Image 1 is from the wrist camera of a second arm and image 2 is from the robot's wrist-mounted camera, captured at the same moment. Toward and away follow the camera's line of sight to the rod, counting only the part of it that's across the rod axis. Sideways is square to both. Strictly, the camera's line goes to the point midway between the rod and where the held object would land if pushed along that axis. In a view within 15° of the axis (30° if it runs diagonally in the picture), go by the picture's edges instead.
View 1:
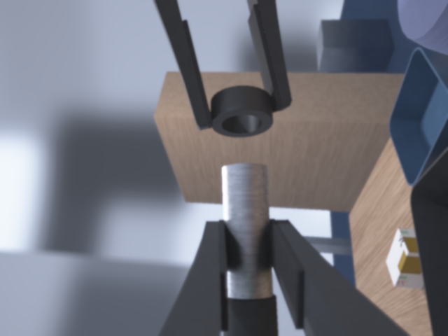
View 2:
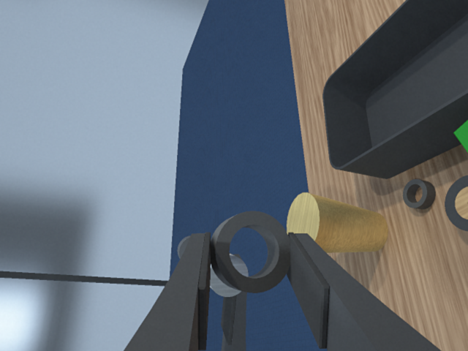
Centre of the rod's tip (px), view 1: [244, 167]
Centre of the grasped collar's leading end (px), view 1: [241, 124]
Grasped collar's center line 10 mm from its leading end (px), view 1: [240, 104]
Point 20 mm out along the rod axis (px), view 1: [243, 118]
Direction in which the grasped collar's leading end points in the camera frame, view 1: [0.02, 0.94, -0.34]
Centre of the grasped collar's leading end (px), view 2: [245, 251]
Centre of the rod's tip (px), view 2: [228, 275]
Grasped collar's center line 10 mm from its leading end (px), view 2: [253, 251]
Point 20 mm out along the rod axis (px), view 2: [242, 285]
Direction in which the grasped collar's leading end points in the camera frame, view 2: [-0.27, 0.23, 0.94]
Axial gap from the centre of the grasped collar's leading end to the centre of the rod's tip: 21.8 mm
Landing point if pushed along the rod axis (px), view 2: [229, 245]
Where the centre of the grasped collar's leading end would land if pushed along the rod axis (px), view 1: [243, 173]
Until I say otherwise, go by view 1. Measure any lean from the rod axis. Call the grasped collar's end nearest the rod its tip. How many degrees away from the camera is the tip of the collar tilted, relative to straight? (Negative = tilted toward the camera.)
-8°
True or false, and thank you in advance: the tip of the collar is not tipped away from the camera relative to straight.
True
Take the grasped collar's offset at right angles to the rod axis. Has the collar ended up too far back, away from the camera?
Yes
